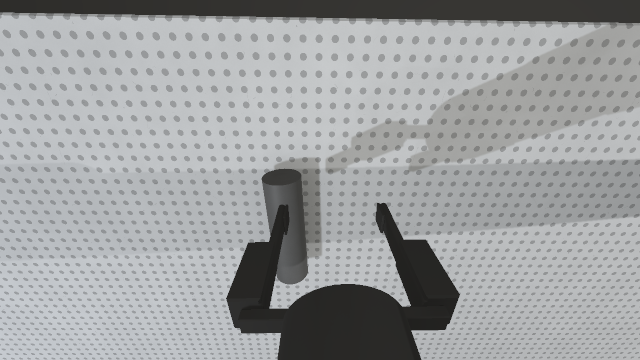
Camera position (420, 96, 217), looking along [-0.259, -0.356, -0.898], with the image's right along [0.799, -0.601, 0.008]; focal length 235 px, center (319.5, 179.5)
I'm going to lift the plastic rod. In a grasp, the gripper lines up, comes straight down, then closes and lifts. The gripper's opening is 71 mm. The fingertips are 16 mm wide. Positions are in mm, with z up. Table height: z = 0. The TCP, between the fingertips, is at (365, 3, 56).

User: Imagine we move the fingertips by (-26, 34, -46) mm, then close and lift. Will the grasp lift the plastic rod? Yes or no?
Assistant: Yes
